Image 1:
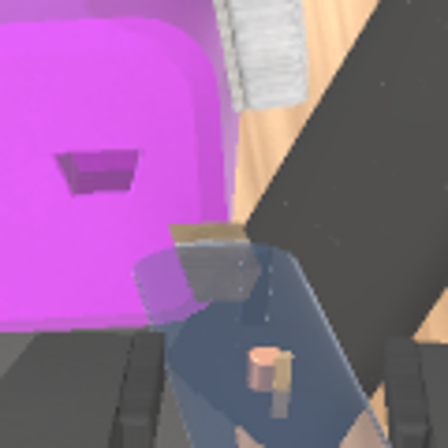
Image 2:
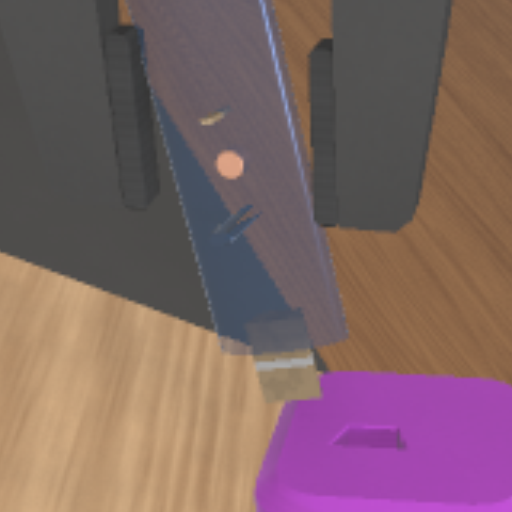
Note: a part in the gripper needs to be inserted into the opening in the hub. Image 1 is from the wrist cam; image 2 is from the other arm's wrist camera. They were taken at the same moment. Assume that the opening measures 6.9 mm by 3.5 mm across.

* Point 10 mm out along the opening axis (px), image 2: [370, 342]
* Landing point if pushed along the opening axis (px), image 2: [297, 400]
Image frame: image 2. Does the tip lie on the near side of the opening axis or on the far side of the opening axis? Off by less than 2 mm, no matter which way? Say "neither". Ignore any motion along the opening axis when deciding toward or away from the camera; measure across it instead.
Far side
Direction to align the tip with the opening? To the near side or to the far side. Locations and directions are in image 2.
Near side
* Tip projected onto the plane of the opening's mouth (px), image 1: [203, 234]
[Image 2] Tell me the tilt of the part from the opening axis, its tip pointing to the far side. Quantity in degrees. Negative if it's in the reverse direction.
-7
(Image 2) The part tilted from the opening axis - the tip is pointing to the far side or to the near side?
Near side
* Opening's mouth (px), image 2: [370, 435]
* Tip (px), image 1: [202, 237]
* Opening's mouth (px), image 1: [99, 173]
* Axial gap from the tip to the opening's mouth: 1 mm
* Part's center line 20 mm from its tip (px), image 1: [253, 356]
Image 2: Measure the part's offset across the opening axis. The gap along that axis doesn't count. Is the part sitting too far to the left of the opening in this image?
Yes
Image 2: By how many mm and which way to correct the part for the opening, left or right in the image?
7 mm right
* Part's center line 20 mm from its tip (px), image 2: [248, 200]
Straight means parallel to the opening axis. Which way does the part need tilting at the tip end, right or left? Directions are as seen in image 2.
Left
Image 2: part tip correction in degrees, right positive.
-12
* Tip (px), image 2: [297, 394]
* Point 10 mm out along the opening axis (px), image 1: [88, 218]
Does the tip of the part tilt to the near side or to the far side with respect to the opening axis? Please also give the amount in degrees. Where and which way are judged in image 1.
2° to the near side
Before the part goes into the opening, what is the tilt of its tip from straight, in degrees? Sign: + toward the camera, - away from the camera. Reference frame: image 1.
+2°
